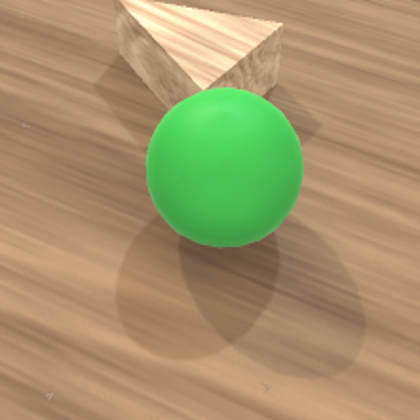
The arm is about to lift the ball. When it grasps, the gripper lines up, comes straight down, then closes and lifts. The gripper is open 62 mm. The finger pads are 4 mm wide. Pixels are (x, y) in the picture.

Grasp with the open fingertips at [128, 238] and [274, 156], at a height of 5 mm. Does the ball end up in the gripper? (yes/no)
yes
